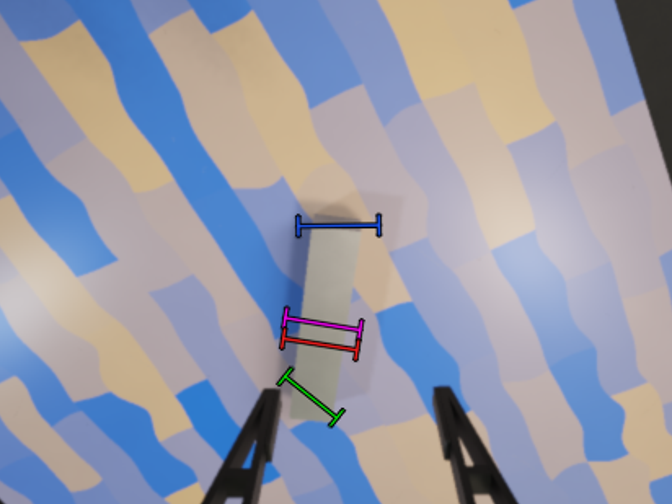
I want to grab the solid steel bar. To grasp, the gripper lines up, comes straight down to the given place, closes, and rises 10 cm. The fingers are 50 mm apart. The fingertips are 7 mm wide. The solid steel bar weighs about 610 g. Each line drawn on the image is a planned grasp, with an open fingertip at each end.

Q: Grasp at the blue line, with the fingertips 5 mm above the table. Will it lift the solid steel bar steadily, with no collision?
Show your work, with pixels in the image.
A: Open fingertips: [298, 226] and [378, 225]
Way in: clear.
The fingers overlap it by 13 mm from their tips.
Width at the pads: 30 mm
Once gripped, the pads press on it about 5° from head-on.
Weight: about 610 g
Center of mass: [323, 323], 70 mm horizontally from the middle of where it's gripped
That's more twist than the pads can resist.
Answer: No.
